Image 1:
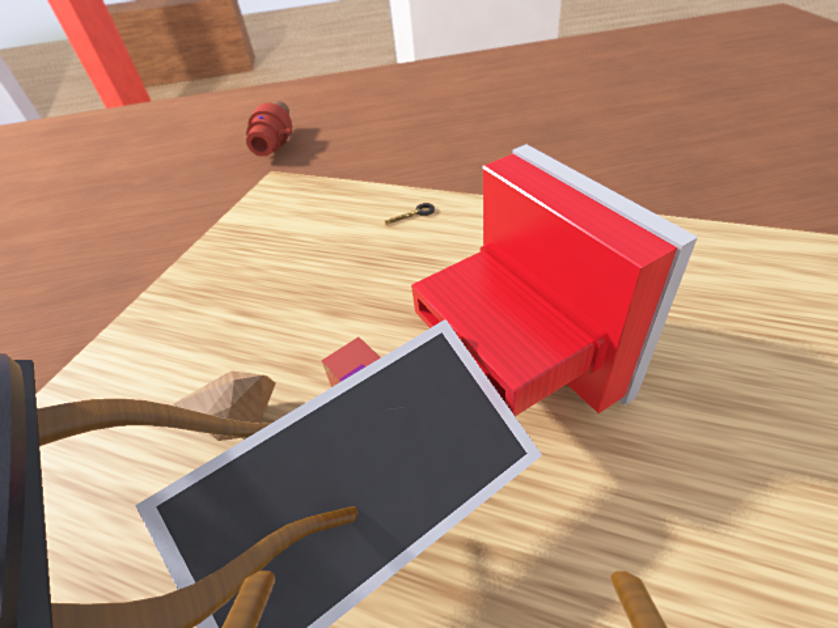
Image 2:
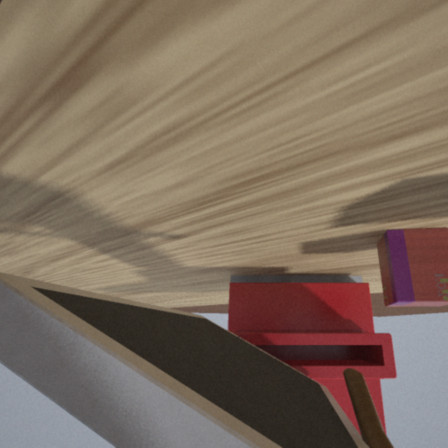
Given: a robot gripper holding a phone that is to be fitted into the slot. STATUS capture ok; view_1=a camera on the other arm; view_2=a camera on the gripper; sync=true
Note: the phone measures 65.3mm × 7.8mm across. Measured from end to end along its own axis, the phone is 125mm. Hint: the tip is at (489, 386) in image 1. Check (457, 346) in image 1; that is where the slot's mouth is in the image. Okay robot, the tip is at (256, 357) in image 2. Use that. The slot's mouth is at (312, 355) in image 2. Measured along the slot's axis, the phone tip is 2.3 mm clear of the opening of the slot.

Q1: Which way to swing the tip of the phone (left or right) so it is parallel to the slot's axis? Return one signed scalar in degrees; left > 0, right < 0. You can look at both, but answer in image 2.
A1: 4
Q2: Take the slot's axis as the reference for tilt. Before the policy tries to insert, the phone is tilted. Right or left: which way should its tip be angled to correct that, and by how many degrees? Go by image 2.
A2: Left, 4 degrees
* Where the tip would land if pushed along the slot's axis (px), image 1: (494, 384)
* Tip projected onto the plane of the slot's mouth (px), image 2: (257, 357)
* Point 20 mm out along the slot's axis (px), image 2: (319, 358)
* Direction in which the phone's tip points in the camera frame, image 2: [0.06, 0.38, 0.92]
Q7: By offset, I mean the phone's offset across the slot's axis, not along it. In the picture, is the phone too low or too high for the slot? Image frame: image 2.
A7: It's too low in the picture.
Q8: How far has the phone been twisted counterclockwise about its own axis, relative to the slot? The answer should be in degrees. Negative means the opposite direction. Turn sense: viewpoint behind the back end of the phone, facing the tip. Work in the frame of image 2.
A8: -27
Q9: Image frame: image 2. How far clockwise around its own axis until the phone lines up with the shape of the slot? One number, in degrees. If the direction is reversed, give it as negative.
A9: -27
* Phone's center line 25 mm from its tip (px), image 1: (440, 420)
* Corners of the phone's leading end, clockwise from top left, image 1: (446, 318), (542, 454), (534, 457), (441, 325)
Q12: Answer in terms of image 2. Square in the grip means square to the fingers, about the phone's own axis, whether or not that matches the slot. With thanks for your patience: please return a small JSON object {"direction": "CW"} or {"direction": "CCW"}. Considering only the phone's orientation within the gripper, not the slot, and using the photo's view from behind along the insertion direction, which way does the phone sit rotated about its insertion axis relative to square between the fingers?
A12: {"direction": "CW"}
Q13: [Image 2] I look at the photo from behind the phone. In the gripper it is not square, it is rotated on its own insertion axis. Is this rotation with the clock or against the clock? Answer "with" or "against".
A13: with
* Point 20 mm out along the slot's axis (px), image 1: (419, 367)
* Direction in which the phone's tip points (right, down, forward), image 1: [0.80, -0.47, 0.37]
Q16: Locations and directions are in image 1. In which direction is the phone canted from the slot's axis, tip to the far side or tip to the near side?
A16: Far side
